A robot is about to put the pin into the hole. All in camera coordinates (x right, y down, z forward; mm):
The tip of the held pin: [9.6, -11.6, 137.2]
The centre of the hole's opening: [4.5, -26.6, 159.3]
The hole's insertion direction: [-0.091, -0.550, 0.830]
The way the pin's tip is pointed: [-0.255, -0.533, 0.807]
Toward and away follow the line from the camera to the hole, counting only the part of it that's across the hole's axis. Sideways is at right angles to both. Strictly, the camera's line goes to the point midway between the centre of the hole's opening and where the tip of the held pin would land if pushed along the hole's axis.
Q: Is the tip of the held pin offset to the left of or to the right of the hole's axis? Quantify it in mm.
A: right, 2.5 mm
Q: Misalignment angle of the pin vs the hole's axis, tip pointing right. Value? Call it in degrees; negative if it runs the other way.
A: -9
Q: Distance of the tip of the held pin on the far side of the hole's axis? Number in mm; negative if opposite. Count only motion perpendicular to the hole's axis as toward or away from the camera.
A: +1.0
